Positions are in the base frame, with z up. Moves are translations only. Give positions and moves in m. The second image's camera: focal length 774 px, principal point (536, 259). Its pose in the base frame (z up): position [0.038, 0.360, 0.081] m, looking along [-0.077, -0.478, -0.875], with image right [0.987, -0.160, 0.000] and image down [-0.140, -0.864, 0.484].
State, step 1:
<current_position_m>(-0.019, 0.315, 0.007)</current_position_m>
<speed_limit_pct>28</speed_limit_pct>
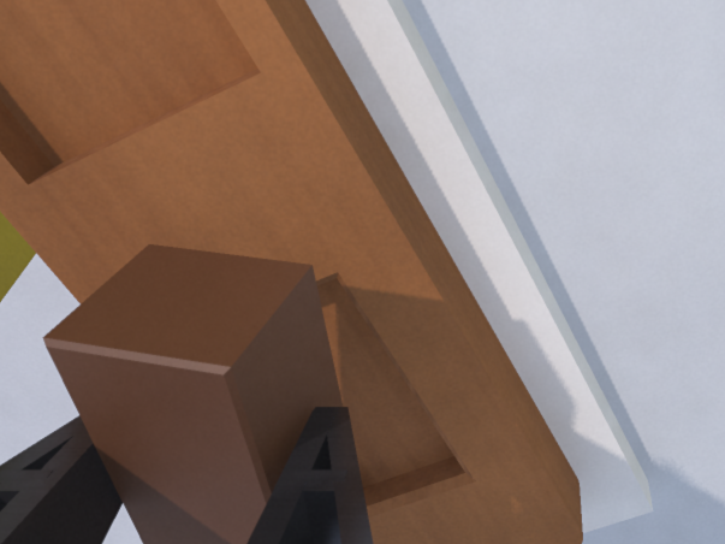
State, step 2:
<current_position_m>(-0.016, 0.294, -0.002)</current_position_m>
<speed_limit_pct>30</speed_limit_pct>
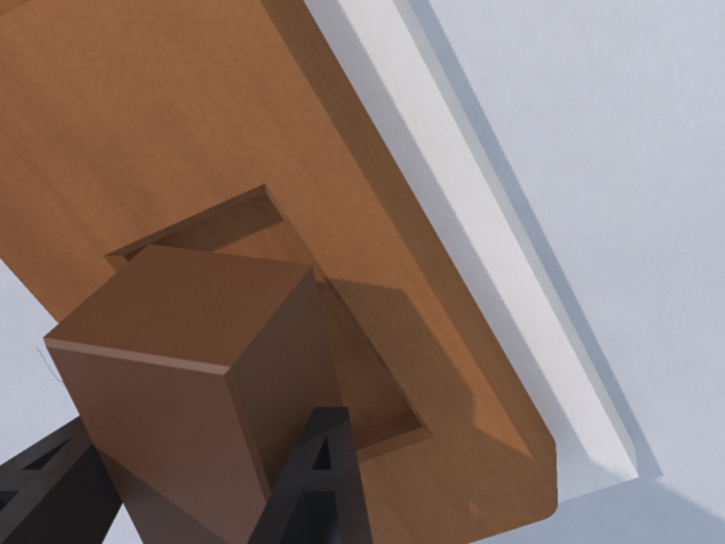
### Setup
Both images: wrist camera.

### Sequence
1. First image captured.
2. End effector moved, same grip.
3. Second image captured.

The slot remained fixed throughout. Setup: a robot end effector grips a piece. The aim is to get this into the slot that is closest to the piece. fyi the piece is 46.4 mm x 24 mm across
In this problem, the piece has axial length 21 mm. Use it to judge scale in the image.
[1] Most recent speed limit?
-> 30%
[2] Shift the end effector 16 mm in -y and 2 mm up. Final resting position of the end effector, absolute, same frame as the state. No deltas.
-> (-0.016, 0.278, 0.000)
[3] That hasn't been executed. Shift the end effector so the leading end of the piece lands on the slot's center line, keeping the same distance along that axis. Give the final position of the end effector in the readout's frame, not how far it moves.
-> (-0.016, 0.294, -0.002)
